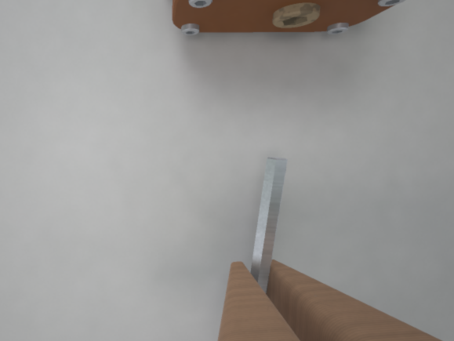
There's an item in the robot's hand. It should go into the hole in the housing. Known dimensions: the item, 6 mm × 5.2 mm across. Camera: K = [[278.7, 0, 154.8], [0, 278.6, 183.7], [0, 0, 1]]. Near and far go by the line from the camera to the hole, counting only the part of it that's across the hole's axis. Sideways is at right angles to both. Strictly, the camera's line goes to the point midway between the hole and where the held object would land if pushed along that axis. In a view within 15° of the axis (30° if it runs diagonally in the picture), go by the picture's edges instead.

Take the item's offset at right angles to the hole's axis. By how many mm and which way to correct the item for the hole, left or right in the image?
1.5 mm right
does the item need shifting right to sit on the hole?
yes
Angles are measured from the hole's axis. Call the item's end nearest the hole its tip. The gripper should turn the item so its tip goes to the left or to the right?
So the tip goes to the left.
